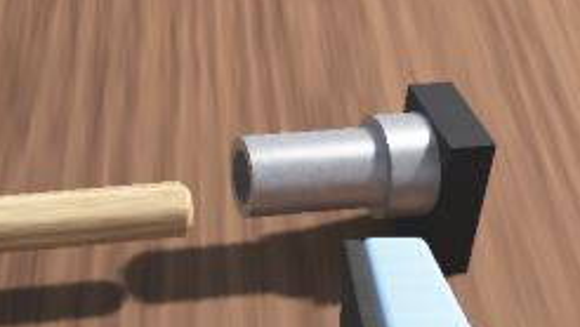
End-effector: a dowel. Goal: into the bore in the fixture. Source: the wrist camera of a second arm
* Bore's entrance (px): (241, 177)
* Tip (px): (188, 208)
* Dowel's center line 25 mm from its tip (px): (37, 221)
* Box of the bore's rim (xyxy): [233, 149, 249, 205]
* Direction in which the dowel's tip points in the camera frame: [0.97, -0.07, 0.25]
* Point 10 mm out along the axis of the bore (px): (183, 182)
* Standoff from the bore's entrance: 10.1 mm
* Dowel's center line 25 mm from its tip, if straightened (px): (37, 221)
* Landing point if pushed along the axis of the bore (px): (247, 203)
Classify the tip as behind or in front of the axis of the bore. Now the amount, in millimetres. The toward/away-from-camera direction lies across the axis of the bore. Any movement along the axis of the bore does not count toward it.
In front, 2.2 mm
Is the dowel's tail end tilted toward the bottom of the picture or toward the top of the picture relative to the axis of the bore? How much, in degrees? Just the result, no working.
0°
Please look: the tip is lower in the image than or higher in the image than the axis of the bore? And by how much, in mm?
Lower, 4.4 mm
